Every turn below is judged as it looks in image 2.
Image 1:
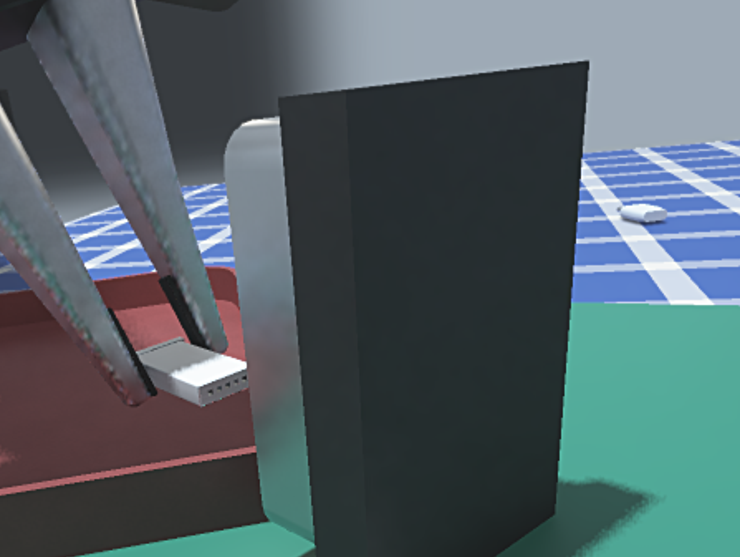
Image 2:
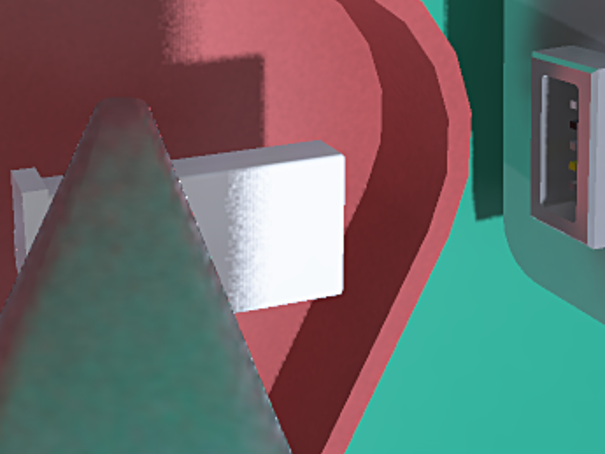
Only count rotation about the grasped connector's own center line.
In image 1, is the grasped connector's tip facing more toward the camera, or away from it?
Toward

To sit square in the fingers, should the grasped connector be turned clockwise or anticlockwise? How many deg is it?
11° clockwise
